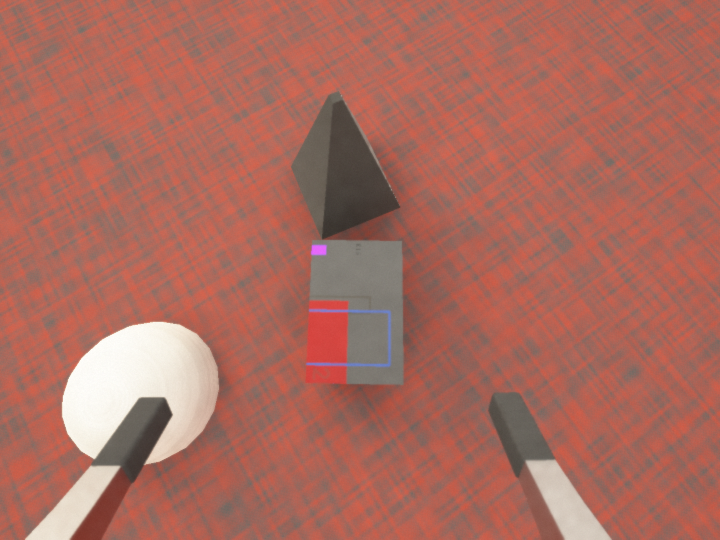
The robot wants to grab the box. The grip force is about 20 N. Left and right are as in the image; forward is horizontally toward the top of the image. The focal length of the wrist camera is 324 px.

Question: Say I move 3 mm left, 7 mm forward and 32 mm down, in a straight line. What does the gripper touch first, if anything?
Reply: Nothing

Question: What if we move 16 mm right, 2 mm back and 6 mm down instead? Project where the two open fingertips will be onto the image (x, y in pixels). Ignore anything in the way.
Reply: (225, 409) and (529, 405)

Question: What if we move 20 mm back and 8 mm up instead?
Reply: (147, 484) and (505, 479)

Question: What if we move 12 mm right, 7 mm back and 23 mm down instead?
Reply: (233, 412) and (499, 408)
